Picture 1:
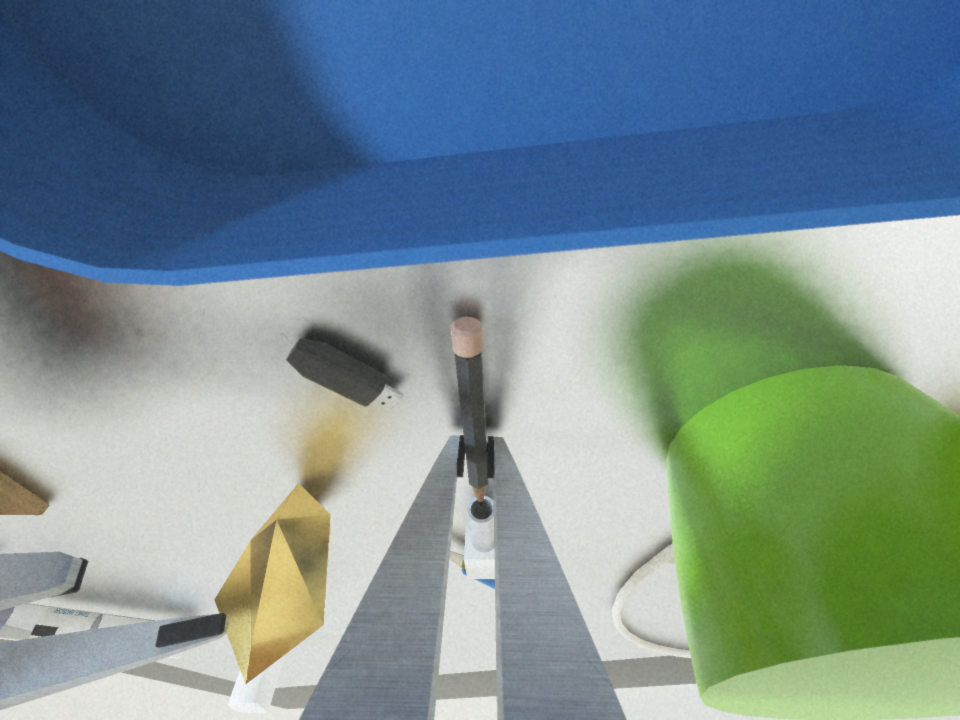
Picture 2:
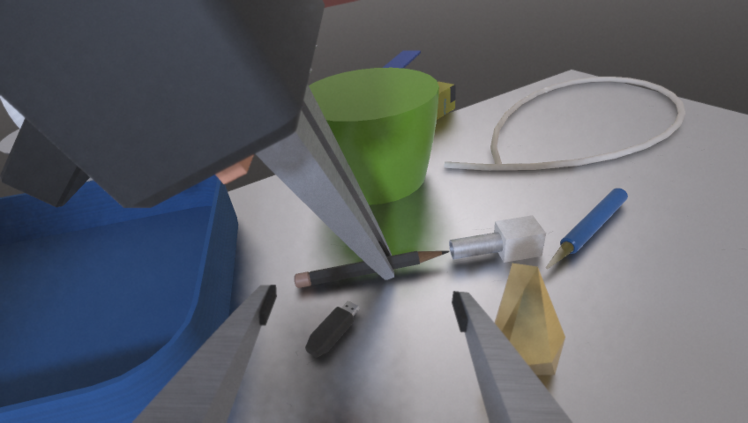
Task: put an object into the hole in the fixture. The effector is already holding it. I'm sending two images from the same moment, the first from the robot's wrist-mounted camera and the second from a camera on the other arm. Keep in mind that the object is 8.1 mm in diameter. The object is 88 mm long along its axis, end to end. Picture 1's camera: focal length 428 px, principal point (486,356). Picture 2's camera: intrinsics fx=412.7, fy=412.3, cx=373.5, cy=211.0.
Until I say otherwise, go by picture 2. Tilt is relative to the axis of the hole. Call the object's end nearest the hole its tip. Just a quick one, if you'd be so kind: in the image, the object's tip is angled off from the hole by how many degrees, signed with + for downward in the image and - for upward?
-2°

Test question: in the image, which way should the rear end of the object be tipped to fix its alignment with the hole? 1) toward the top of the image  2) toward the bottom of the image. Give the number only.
1

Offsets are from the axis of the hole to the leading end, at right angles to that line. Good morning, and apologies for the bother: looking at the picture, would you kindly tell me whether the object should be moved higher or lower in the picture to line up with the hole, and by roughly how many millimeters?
Higher, by 0.7 mm

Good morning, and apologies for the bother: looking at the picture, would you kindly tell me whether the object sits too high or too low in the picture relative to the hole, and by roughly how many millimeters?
Too low, by 0.7 mm
